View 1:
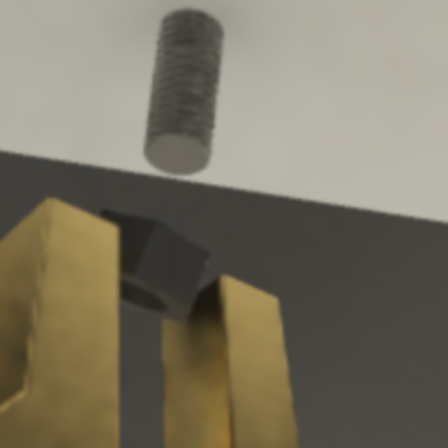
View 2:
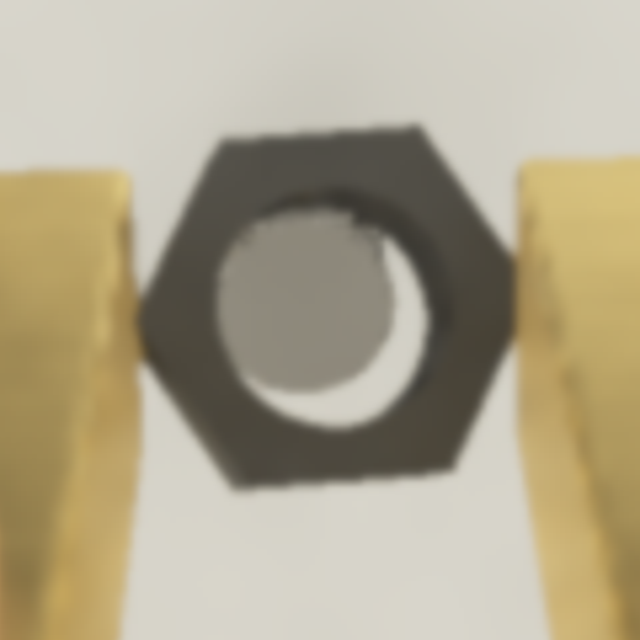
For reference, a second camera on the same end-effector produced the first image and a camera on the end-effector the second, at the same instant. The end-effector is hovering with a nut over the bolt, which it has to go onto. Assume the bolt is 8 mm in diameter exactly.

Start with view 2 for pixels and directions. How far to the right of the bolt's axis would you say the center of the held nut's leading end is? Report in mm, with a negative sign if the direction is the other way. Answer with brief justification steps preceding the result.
Leading end at (312, 320), bolt at (303, 309)
Gap along the axis ≈ 10.0 mm
Pushed straight on, it lands at (301, 260)
Its miss has a component of 2.3 px left
Scale that way ≈ 23.81 px/mm
Offset = 2.3 / 23.81 = 0.1 mm
Answer: -0.1
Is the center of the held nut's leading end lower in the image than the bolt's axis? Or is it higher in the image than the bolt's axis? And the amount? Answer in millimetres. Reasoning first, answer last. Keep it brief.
Leading end at (312, 320), bolt at (303, 309)
Gap along the axis ≈ 10.0 mm
Pushed straight on, it lands at (301, 260)
Its miss has a component of 48.5 px toward the top of the picture
Scale that way ≈ 23.08 px/mm
Offset = 48.5 / 23.08 = 2.1 mm
Answer: higher, 2.1 mm
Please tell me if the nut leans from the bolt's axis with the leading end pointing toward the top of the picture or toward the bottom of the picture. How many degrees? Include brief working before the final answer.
Leading end at (312, 320)
10 mm back along its center line: (349, 296)
If it were straight, that would be at (325, 391)
The difference has a component of 90.7 px toward the top of the picture
At about 27.55 px/mm, that's 90.7 / 27.55 = 3.3 mm
Its tail end leans asin(3.3 / 10) = 19° that way, so its leading end points toward the bottom of the picture
Answer: down, 19°
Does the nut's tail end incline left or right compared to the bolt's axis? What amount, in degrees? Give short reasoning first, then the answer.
Leading end at (312, 320)
10 mm back along its center line: (349, 296)
If it were straight, that would be at (325, 391)
The difference has a component of 22.9 px right
At about 28.56 px/mm, that's 22.9 / 28.56 = 0.8 mm
Its tail end leans asin(0.8 / 10) = 5° that way, so its leading end points left
Answer: right, 5°
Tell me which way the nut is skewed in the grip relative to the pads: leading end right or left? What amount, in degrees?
left, 8°
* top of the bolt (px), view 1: (176, 157)
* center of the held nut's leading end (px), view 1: (156, 240)
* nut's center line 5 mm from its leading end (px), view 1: (139, 279)
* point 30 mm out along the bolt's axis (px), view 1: (147, 398)
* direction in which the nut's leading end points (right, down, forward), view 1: [0.36, -0.92, 0.18]
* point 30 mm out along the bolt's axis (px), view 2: (342, 540)
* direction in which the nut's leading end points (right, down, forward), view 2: [-0.03, 0.14, 0.99]
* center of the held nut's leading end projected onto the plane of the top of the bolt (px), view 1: (165, 164)
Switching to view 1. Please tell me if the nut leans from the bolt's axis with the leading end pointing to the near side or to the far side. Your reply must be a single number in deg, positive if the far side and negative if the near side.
-13
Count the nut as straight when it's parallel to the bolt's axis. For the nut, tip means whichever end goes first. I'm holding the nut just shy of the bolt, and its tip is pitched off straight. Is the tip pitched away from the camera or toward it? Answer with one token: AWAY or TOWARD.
TOWARD
